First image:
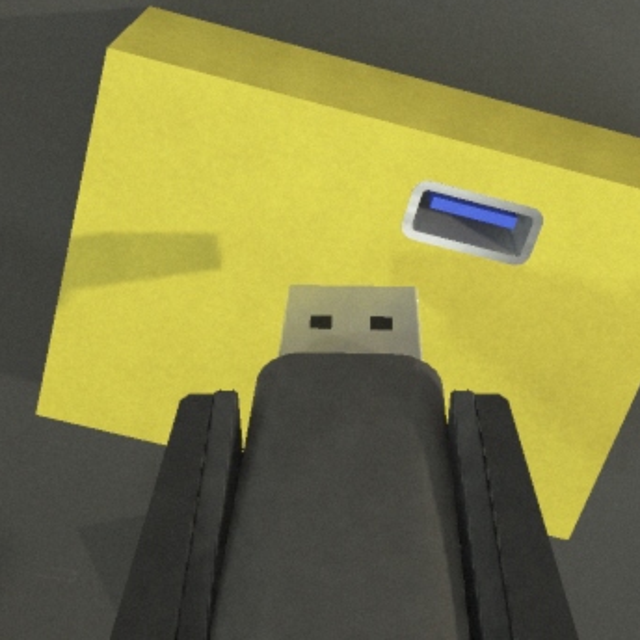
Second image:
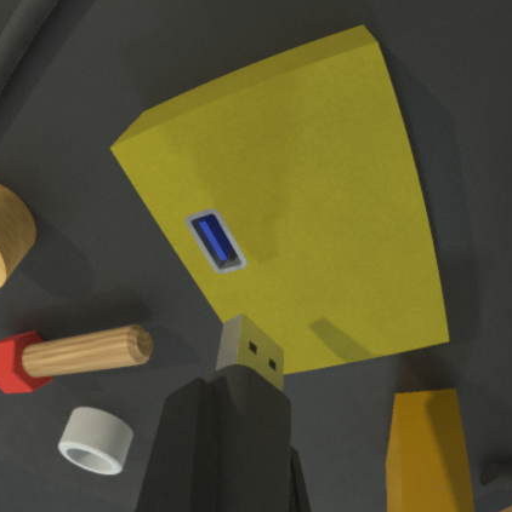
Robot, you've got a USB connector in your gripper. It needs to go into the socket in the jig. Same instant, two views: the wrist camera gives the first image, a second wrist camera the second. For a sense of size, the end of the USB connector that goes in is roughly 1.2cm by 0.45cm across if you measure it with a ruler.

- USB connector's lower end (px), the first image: (352, 304)
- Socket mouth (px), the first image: (472, 223)
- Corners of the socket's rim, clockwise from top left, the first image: (423, 188), (534, 217), (519, 257), (410, 229)
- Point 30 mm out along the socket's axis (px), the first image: (520, 409)
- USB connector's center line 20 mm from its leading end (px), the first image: (346, 473)
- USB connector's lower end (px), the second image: (254, 336)
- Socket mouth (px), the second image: (216, 242)
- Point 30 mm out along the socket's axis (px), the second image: (178, 369)
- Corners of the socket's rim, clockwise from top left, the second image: (189, 220), (213, 212), (242, 263), (219, 270)
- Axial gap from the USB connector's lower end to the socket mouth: 14.3 mm
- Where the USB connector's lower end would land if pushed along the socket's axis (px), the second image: (263, 283)
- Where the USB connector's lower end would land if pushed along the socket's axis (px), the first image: (354, 231)
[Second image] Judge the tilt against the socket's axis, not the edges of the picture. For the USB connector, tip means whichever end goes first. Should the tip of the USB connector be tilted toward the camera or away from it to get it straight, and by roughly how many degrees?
Toward the camera, 2°
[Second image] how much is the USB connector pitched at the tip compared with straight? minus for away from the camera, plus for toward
-2°
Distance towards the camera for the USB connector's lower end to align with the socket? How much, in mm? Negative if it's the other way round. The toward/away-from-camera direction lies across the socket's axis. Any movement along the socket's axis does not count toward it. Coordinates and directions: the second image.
+7.5
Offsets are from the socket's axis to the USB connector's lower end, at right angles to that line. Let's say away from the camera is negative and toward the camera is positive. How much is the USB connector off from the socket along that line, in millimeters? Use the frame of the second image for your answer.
-7.5 mm
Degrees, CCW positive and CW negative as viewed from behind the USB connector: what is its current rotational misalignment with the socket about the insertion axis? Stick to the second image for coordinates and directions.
15°
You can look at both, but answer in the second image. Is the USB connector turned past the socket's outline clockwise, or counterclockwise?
counterclockwise
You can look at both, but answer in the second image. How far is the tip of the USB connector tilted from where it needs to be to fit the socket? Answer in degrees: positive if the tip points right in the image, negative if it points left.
-3°
